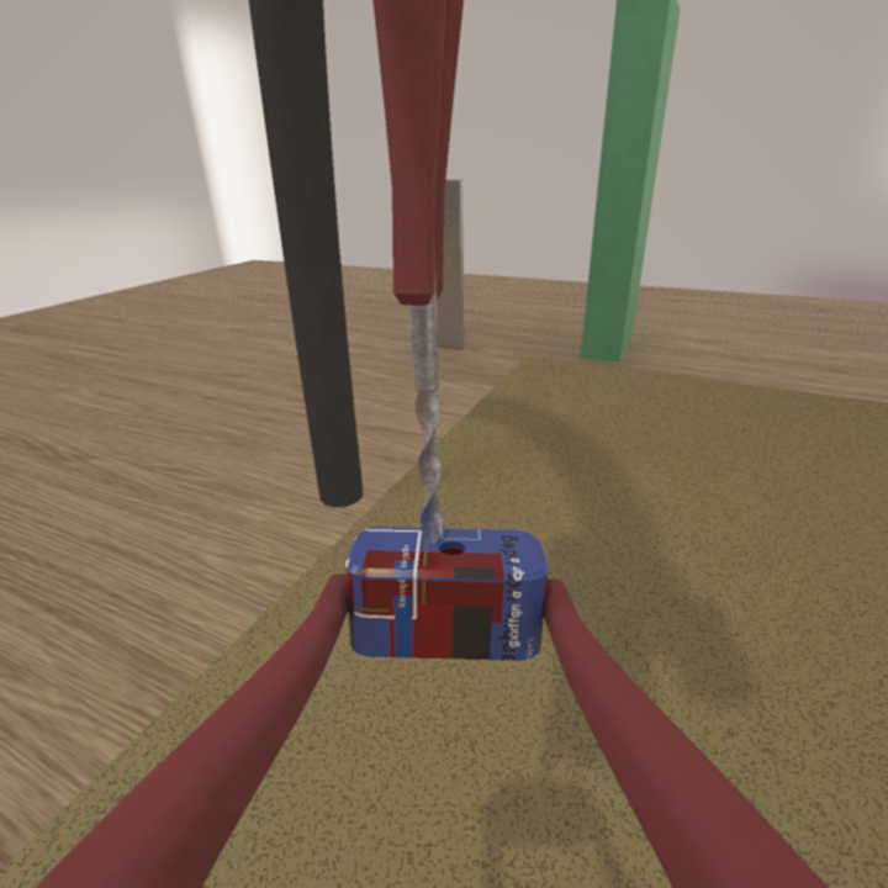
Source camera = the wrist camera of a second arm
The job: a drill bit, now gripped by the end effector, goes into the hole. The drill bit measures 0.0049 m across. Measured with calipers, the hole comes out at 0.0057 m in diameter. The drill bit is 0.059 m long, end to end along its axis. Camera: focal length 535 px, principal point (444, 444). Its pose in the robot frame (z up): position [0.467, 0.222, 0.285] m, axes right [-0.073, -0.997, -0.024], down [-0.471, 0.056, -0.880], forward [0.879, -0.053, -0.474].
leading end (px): (432, 538)
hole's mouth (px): (452, 548)
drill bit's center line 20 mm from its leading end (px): (428, 450)
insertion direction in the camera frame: [-0.02, 0.94, 0.33]
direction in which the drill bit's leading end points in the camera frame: [0.03, 0.94, 0.35]
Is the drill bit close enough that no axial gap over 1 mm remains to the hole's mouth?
yes
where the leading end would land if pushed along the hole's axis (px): (432, 539)
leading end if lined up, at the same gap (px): (452, 547)
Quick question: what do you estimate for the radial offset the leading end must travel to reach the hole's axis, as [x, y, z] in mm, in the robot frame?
[-3.8, -4.0, 0.4]
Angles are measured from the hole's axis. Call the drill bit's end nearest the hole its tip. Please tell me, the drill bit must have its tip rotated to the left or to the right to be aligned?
To the left.
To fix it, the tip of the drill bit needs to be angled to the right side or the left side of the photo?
It needs to be angled to the left side.
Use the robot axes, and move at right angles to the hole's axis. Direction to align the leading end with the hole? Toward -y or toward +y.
-y
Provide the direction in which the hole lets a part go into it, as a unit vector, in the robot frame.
[-0.15, 0.05, -0.99]
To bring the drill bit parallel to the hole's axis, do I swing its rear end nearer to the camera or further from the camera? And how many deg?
further, 1 degree
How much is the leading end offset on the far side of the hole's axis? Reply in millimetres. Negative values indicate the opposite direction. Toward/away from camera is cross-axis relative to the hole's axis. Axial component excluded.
3.5
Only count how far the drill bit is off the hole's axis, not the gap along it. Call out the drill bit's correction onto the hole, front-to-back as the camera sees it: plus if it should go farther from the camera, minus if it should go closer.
-3.5 mm
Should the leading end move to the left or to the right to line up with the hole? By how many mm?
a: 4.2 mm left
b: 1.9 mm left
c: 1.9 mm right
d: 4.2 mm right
d
